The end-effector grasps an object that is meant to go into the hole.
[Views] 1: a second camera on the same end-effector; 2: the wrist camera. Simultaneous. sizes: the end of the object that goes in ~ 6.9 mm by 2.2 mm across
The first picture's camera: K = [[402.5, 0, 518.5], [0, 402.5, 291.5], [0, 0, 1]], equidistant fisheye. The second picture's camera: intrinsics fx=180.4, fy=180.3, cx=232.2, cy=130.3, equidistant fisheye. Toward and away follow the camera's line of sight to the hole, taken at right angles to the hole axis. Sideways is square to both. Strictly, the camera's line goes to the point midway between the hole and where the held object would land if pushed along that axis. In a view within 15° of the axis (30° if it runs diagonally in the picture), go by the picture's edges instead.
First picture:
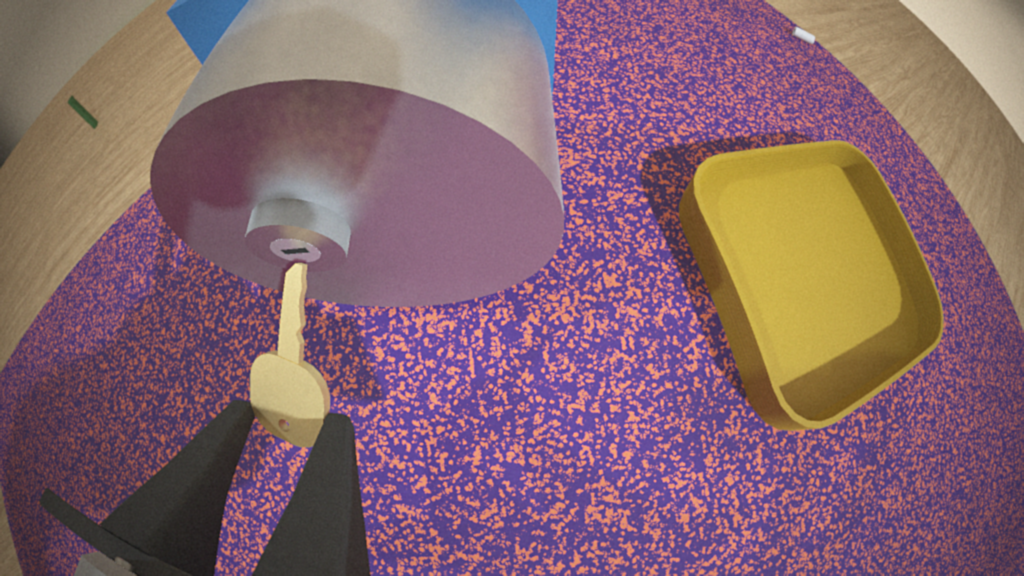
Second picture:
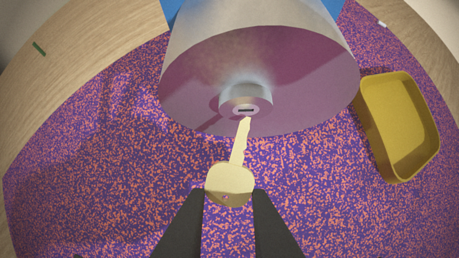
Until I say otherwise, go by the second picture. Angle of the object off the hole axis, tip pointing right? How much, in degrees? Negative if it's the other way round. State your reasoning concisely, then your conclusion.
Tip at [248, 117]
30 mm back along its center line: [232, 173]
If it were straight, that would be at [252, 180]
The difference has a component of 20.7 px left
At about 2.11 px/mm, that's 20.7 / 2.11 = 9.8 mm
Its back end leans asin(9.8 / 30) = 19° that way, so its tip points right
Final answer: 19
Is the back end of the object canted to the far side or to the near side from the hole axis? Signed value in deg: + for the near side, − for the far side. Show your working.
If it were straight, the object would be seen about 66° from end-on
It's seen about 94° from end-on
Its back end leans 94 - 66 = 28° to the far side, so its tip points to the near side
Final answer: -28
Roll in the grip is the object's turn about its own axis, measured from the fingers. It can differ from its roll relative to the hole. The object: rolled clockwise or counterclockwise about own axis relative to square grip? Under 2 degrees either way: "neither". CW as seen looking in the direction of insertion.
counterclockwise
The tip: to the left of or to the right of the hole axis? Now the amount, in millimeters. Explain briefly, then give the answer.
Tip at [248, 117], hole at [245, 110]
Gap along the axis ≈ 2.7 mm
Pushed straight in, it lands at [248, 112]
Its miss has a component of 2.4 px right
Scale that way ≈ 2.08 px/mm
Offset = 2.4 / 2.08 = 1.2 mm
Final answer: 1.2 mm right
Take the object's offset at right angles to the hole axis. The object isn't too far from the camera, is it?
Yes, it is.
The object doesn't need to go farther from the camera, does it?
No, it doesn't.
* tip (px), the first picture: [301, 264]
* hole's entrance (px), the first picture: [295, 251]
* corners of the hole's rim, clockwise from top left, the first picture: [279, 249], [305, 247], [310, 252], [285, 254]
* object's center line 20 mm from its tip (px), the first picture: [291, 341]
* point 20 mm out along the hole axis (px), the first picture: [281, 332]
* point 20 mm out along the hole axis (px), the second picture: [248, 151]
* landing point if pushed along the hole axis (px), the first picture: [303, 254]
